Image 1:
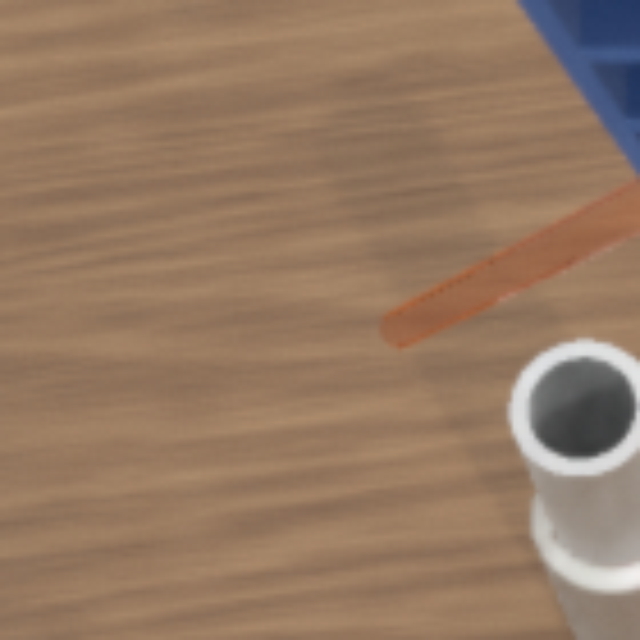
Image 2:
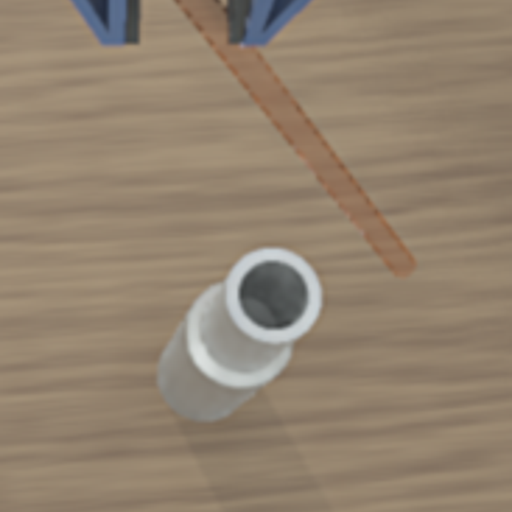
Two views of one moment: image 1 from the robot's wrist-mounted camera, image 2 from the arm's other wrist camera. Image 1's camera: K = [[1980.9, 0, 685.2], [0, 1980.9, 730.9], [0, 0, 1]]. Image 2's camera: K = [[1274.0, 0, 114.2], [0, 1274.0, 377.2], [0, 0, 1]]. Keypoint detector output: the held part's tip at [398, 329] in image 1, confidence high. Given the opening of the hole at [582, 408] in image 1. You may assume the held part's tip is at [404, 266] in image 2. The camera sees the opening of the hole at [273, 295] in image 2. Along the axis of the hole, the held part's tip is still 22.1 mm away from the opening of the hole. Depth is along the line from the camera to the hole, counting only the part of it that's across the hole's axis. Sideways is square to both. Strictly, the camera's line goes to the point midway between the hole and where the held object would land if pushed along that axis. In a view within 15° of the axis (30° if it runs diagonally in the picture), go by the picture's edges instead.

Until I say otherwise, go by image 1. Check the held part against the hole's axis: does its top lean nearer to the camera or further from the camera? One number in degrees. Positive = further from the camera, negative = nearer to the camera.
-26
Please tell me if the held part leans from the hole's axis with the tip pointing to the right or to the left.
Left
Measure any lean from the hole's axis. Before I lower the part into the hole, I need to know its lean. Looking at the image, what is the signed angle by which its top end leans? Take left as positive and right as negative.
-27°
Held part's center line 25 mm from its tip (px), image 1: [493, 280]
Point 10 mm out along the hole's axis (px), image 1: [570, 371]
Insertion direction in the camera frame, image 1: [0.08, 0.25, 0.96]
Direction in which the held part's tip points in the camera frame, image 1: [-0.50, 0.02, 0.87]
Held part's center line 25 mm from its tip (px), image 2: [350, 197]
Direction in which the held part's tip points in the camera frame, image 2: [0.50, 0.34, 0.80]
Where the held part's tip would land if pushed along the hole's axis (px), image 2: [367, 296]
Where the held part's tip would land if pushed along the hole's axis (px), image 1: [438, 412]
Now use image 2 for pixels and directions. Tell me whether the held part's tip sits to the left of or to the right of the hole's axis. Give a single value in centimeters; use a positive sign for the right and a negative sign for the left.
+1.7
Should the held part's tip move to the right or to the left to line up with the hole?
Left
